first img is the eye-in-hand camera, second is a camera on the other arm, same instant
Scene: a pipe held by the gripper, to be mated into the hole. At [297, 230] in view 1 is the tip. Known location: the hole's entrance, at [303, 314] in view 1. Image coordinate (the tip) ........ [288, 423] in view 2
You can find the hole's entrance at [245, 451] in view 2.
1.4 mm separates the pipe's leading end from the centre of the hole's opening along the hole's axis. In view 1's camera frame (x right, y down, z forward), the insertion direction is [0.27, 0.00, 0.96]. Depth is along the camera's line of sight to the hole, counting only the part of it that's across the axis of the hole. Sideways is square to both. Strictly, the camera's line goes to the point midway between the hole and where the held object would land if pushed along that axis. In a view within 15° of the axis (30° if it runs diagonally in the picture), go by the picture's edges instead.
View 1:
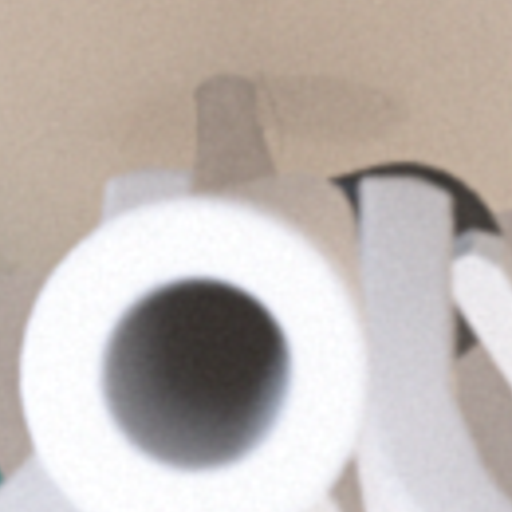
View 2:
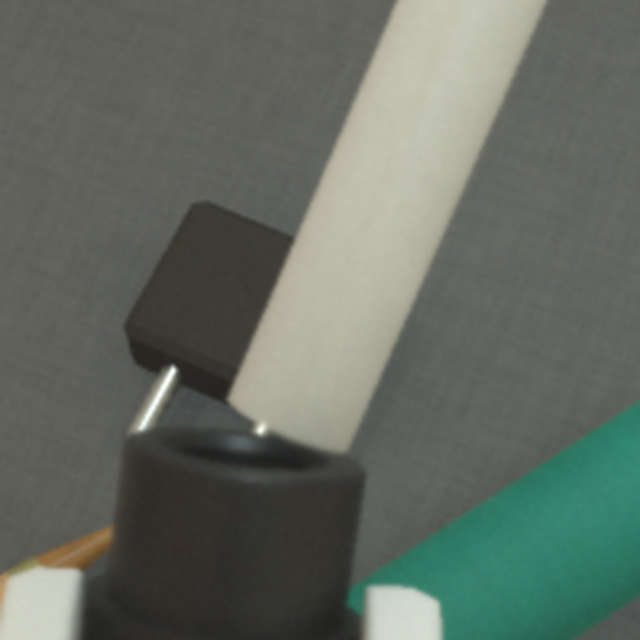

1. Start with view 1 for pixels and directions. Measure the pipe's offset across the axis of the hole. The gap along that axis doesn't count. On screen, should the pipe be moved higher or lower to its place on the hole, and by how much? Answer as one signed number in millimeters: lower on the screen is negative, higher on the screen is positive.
-7 mm
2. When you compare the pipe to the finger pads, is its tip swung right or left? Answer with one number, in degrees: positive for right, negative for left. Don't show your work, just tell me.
1
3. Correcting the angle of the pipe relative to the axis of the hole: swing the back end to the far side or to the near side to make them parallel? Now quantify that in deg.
far side, 15 degrees
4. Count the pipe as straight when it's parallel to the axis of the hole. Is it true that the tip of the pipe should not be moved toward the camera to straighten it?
No
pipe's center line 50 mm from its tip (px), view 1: [281, 254]
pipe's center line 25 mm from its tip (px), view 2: [422, 114]
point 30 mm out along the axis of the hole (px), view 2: [302, 32]
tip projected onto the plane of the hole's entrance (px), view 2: [285, 441]
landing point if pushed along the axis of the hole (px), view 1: [302, 228]
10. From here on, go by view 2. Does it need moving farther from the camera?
No.
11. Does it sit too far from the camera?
Yes.
